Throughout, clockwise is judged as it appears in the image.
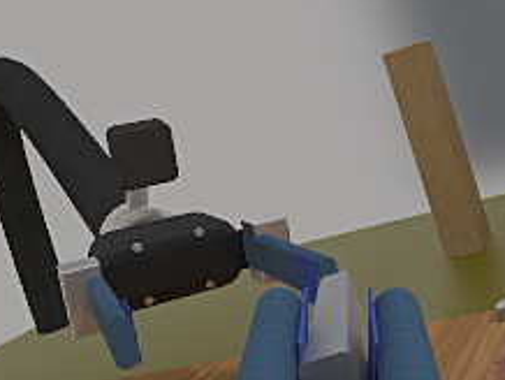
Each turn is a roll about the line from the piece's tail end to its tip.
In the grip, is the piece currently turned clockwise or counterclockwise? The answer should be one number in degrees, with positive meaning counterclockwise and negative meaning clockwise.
+18

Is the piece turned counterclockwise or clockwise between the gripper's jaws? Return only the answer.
counterclockwise
